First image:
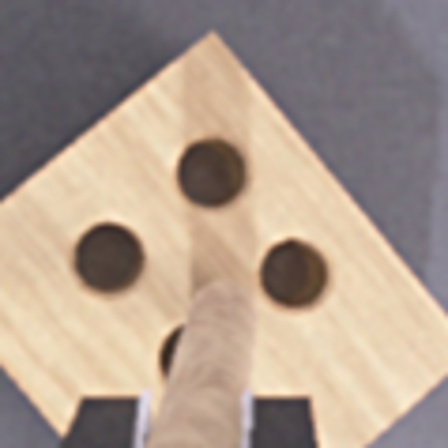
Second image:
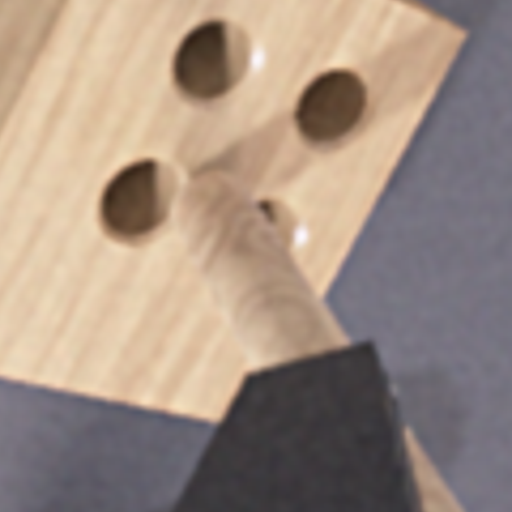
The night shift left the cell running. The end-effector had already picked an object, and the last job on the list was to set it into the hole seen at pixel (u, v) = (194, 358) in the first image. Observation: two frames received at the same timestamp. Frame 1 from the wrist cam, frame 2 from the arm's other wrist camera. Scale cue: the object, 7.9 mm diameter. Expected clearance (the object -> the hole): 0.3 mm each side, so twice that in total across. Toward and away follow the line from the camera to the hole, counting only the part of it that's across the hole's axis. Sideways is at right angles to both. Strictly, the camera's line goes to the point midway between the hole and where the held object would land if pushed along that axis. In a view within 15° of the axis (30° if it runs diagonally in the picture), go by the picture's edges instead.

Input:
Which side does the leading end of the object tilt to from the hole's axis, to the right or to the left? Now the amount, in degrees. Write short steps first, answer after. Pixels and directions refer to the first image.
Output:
Leading end at (224, 313)
30 mm back along its center line: (209, 384)
If it were straight, that would be at (261, 331)
The difference has a component of 51.3 px to the left
At about 10.48 px/mm, that's 51.3 / 10.48 = 4.9 mm
Its rear end leans asin(4.9 / 30) = 9° that way, so its leading end points to the right
So: Right, 9°
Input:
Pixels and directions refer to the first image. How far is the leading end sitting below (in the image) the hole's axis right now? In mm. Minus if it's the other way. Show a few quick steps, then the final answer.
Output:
Leading end at (224, 313), hole at (194, 358)
Gap along the axis ≈ 1.9 mm
Pushed straight in, it lands at (222, 312)
Its miss has a component of 46.1 px toward the top of the picture
Scale that way ≈ 8.7 px/mm
Offset = 46.1 / 8.7 = 5.3 mm
So: -5.3
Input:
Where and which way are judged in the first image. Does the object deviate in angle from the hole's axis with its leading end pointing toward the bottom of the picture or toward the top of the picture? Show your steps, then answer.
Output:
Leading end at (224, 313)
30 mm back along its center line: (209, 384)
If it were straight, that would be at (261, 331)
The difference has a component of 52.8 px toward the bottom of the picture
At about 10.59 px/mm, that's 52.8 / 10.59 = 5.0 mm
Its rear end leans asin(5.0 / 30) = 10° that way, so its leading end points toward the top of the picture
So: Up
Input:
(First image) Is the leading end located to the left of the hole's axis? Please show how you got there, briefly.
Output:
Leading end at (224, 313), hole at (194, 358)
Gap along the axis ≈ 1.9 mm
Pushed straight in, it lands at (222, 312)
Its miss has a component of 28.0 px to the right
Scale that way ≈ 8.63 px/mm
Offset = 28.0 / 8.63 = 3.2 mm
So: No
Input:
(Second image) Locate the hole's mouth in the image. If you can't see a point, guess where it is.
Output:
(144, 201)
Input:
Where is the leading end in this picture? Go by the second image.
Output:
(210, 207)
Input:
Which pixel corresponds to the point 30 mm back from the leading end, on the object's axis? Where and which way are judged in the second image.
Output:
(297, 350)
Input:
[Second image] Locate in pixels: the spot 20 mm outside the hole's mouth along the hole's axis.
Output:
(238, 301)
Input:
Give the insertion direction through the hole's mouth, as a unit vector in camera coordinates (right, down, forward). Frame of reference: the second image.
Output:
[-0.55, -0.42, 0.72]
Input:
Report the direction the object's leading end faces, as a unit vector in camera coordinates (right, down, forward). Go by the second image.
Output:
[-0.37, -0.36, 0.86]
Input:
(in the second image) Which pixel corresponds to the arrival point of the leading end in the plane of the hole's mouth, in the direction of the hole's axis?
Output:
(201, 198)
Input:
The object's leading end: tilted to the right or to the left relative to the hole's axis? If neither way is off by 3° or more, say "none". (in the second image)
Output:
Right
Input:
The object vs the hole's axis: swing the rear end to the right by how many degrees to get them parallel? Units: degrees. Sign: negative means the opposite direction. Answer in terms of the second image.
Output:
6
